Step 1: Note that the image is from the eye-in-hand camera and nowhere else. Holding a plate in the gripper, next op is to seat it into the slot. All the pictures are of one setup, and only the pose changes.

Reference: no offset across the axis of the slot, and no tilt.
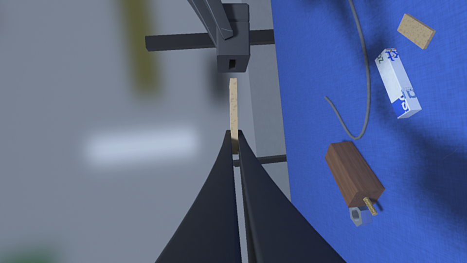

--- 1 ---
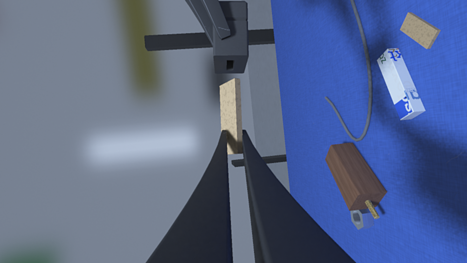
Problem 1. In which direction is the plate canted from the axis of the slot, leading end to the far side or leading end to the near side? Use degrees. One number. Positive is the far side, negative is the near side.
1.7

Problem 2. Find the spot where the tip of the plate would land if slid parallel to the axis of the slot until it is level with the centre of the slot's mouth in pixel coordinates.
(229, 69)

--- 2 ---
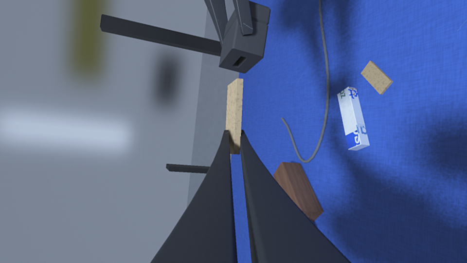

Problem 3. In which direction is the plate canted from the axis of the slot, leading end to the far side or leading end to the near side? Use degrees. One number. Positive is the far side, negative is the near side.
-1.8

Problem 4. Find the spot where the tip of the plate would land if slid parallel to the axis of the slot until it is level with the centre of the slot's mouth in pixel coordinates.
(238, 63)

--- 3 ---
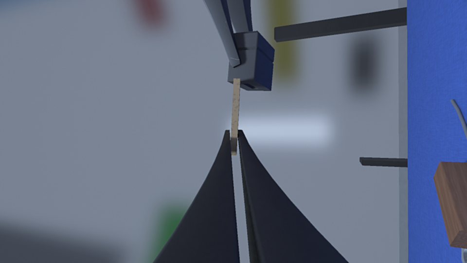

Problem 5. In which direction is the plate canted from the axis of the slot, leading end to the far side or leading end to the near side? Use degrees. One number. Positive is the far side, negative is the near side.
1.0

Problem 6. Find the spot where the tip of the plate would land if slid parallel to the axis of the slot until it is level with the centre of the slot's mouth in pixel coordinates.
(237, 80)

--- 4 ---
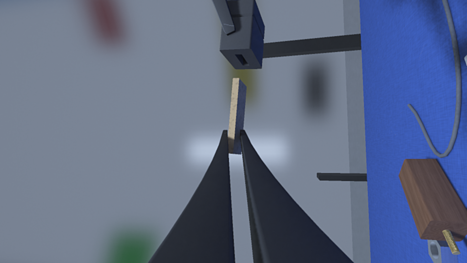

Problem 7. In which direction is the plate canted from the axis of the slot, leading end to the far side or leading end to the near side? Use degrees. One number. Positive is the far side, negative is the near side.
0.0

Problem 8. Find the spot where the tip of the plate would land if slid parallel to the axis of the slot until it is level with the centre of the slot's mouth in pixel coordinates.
(242, 60)

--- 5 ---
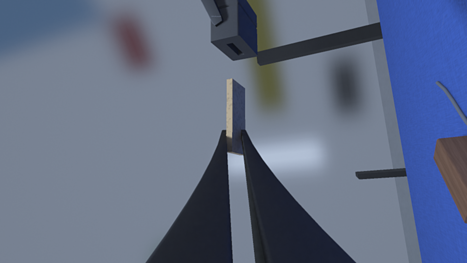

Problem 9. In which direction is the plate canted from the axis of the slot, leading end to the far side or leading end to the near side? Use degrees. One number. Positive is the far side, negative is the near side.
4.5

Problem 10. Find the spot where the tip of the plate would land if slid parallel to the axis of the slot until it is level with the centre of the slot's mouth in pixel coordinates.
(235, 49)

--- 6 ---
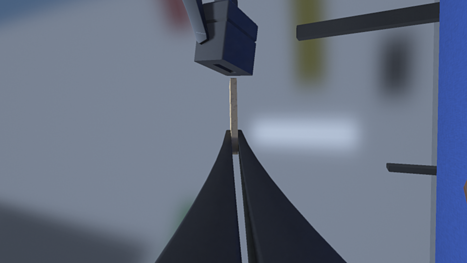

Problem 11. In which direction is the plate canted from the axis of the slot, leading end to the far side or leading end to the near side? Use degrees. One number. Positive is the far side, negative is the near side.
4.3

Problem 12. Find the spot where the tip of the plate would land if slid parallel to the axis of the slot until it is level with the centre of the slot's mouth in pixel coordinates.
(233, 75)

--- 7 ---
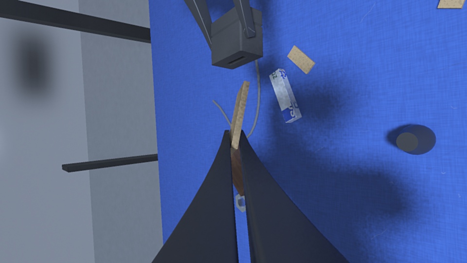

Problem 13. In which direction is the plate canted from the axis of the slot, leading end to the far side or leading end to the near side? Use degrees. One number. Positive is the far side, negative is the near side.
18.4

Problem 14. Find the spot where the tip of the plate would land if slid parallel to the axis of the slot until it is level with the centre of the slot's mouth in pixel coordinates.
(242, 59)
